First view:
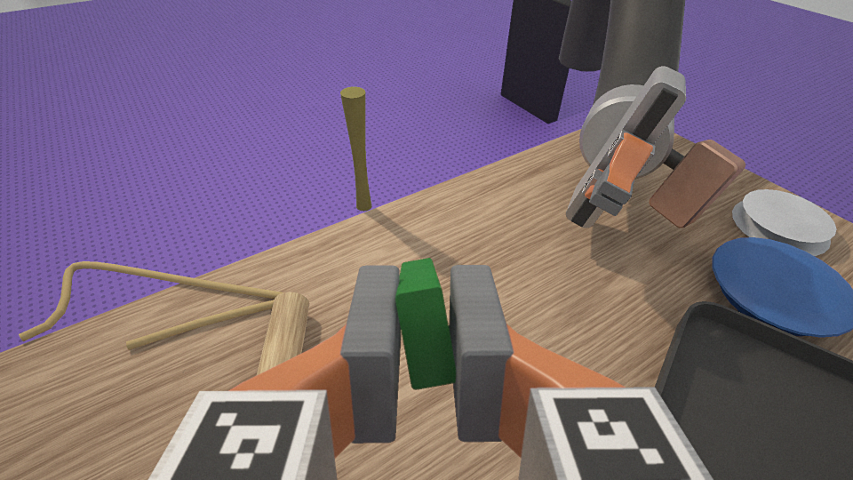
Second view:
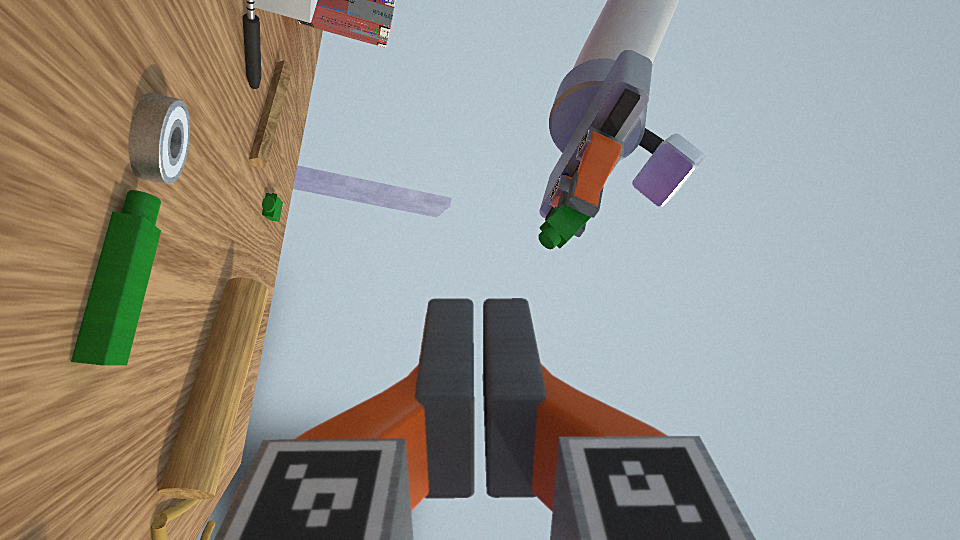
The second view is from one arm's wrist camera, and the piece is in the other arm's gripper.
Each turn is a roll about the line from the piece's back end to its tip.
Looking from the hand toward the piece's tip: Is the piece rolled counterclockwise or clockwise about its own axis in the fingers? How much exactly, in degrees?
10° counterclockwise
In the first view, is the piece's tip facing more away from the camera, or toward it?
away
